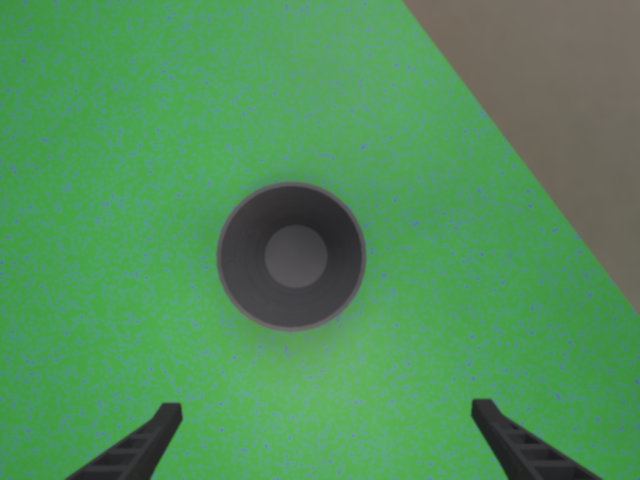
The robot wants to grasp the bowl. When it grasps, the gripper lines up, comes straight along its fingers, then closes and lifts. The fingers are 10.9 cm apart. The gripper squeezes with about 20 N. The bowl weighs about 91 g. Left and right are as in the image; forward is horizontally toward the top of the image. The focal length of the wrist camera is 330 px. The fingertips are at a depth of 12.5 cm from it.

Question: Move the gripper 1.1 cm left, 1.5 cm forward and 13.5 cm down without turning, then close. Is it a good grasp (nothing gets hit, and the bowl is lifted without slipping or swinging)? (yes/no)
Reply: no

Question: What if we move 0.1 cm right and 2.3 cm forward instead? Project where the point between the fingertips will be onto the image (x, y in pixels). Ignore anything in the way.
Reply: (327, 348)

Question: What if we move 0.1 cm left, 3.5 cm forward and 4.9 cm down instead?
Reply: (323, 300)

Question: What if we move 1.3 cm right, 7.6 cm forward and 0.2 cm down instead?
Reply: (359, 210)
